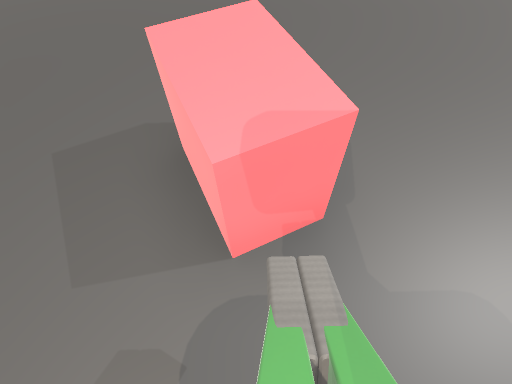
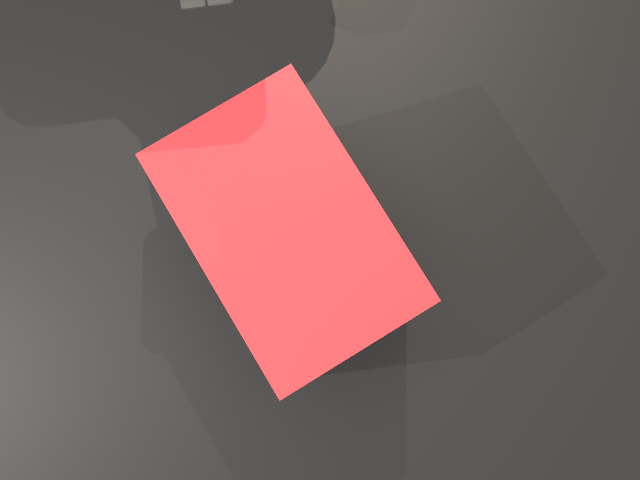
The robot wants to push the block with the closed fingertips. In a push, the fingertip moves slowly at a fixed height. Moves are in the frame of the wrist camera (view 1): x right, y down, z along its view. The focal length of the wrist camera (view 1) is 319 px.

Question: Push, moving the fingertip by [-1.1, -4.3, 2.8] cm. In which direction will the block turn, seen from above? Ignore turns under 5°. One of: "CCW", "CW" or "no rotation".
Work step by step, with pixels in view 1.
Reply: The push goes from [295, 279] to [256, 142].
In view 1, it goes mostly up.
The center of mass is at [244, 133]. Projected to the push's height, it's at [241, 97].
The push's line passes through the center of mass.
Pushing up, through the center of mass, slides it with almost no turn.
Answer: no rotation

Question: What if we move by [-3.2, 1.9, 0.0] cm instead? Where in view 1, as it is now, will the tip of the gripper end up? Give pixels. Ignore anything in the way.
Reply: [182, 346]

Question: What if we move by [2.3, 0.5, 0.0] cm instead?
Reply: [375, 297]

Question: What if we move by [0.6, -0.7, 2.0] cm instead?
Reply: [306, 242]
